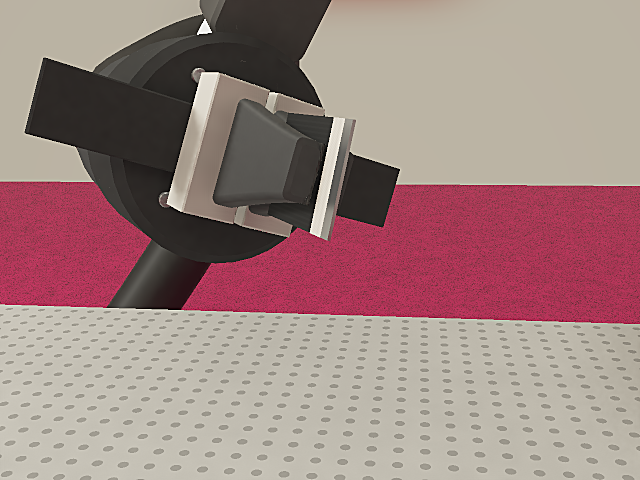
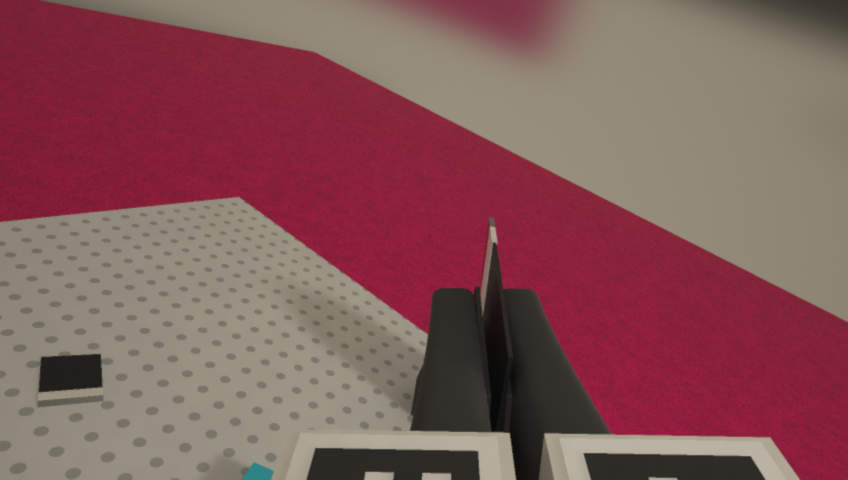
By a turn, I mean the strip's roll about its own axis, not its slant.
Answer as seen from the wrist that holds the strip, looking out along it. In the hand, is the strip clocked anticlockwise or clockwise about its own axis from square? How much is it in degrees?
Clockwise, 4°
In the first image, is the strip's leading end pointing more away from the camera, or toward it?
Toward
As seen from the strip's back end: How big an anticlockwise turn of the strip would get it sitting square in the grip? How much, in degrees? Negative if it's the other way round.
4
